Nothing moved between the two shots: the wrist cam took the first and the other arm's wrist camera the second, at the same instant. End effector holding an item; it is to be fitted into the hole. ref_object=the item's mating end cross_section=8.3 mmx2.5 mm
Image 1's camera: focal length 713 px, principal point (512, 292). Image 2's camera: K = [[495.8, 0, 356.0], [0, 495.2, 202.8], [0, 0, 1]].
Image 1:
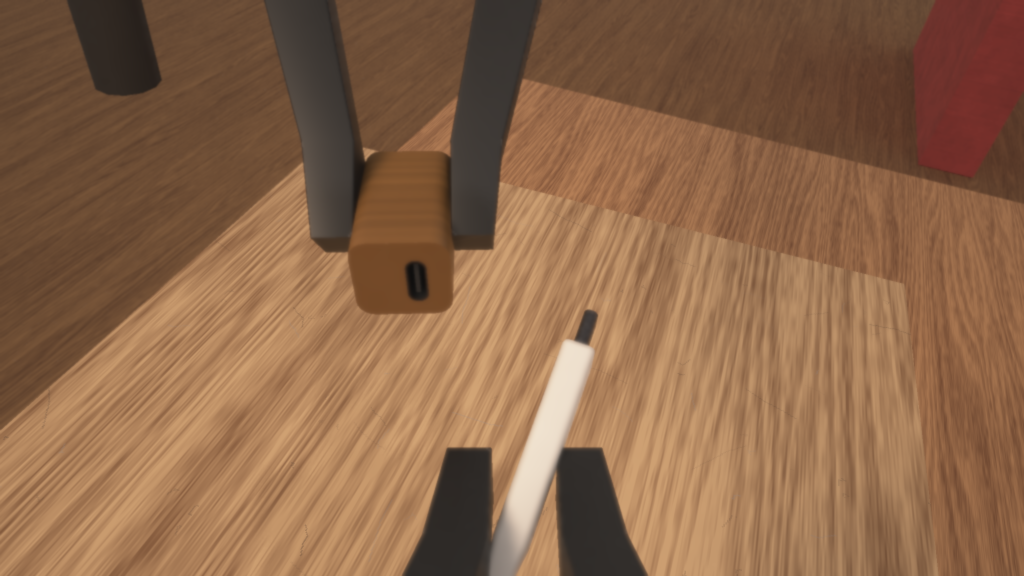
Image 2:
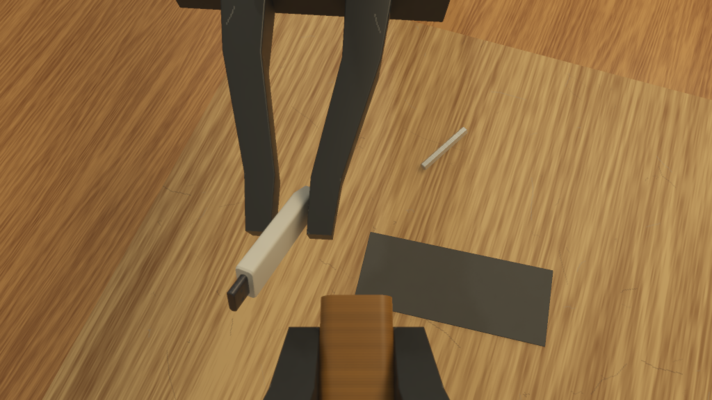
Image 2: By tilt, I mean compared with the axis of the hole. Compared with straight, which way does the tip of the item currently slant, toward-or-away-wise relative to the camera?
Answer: Toward the camera

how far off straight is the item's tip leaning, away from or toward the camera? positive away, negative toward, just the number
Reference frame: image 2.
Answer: -21.9°

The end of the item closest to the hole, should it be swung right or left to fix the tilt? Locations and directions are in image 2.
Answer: It should be swung right.

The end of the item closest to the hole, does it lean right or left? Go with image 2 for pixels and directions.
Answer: It leans left.

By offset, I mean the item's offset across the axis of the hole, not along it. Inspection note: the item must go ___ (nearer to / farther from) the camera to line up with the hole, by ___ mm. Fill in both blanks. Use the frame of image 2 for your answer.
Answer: Nearer to, 12.3 mm

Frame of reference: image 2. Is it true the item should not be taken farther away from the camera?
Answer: Yes

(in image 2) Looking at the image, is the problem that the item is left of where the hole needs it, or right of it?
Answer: It's left of it.

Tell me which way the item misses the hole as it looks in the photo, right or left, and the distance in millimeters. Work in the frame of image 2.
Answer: Left, 29.2 millimeters
